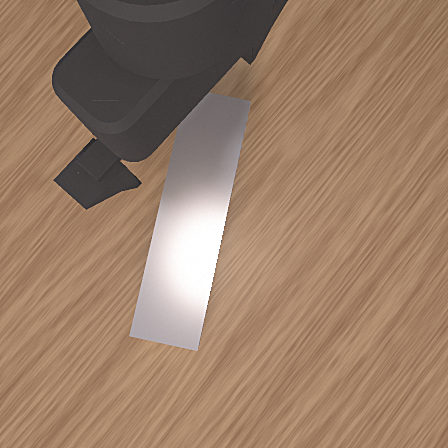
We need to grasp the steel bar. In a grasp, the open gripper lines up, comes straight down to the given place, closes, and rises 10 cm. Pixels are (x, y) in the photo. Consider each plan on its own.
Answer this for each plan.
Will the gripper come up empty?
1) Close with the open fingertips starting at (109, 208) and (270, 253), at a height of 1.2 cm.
No.
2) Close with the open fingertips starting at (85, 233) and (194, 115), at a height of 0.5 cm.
Yes.
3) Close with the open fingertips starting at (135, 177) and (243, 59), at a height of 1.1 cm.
Yes.
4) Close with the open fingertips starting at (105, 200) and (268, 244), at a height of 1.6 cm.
No.
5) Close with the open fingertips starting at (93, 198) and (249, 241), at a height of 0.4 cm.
No.
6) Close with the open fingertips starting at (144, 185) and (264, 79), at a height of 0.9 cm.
Yes.
